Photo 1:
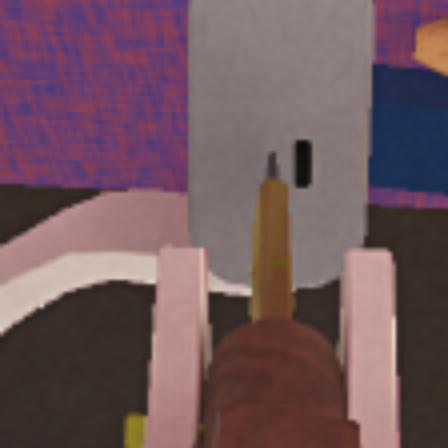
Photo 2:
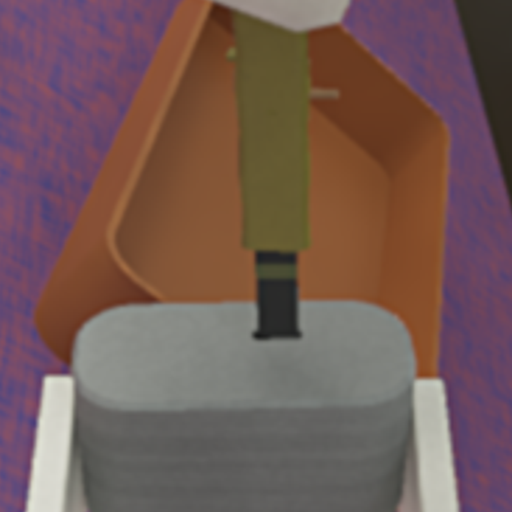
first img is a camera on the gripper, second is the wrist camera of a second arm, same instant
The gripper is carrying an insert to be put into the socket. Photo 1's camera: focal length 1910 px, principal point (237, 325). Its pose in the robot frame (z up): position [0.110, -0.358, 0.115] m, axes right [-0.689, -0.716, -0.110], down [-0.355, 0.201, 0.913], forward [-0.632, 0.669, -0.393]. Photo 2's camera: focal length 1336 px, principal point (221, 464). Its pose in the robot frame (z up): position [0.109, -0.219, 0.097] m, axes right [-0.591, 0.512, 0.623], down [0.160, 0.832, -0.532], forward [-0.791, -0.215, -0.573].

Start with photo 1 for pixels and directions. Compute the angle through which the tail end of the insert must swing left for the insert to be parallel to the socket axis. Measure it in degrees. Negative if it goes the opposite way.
0.8
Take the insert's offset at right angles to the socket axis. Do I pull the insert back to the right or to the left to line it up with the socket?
right
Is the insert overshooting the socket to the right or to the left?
left
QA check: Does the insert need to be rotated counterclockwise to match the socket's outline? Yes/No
Yes
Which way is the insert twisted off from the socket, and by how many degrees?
Clockwise, 8.5°
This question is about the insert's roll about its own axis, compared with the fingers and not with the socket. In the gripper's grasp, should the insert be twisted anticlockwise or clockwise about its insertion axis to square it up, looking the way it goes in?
Anticlockwise
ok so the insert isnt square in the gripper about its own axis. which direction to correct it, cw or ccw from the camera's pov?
ccw
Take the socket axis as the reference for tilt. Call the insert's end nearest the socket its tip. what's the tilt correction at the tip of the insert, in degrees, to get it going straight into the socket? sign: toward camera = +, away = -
+2.2°
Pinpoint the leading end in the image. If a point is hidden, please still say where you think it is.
(269, 171)
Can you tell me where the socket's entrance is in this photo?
(302, 163)
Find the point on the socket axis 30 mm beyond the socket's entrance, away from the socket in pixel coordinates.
(304, 321)
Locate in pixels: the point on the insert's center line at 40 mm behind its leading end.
(272, 380)
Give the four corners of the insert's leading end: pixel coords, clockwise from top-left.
(269, 150), (276, 151), (269, 192), (262, 190)
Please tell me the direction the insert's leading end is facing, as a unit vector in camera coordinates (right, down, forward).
[0.01, -0.43, 0.90]
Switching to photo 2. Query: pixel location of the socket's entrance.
(277, 334)
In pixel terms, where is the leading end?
(278, 335)
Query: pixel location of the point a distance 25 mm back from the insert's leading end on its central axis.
(271, 75)
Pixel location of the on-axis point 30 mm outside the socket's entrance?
(284, 24)
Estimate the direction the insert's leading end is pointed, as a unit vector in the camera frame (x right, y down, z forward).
[0.05, 0.75, 0.66]
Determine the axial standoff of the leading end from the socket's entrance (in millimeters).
2.0 mm
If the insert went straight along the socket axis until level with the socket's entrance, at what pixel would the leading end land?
(278, 353)
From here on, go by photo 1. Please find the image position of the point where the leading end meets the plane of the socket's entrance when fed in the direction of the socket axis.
(269, 162)
